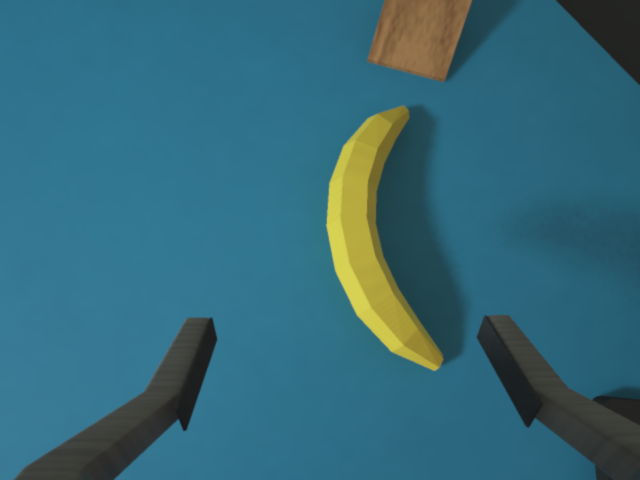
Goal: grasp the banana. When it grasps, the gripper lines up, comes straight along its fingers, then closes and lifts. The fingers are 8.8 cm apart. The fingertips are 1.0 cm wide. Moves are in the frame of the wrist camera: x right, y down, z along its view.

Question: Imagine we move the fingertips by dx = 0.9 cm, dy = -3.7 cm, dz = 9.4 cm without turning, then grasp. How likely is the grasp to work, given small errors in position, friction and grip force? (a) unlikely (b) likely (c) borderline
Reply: b

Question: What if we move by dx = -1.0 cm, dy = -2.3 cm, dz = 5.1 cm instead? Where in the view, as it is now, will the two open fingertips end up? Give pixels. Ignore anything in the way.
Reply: [228, 252] and [408, 251]

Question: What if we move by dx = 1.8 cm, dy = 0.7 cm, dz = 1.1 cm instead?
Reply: [274, 340] and [514, 338]
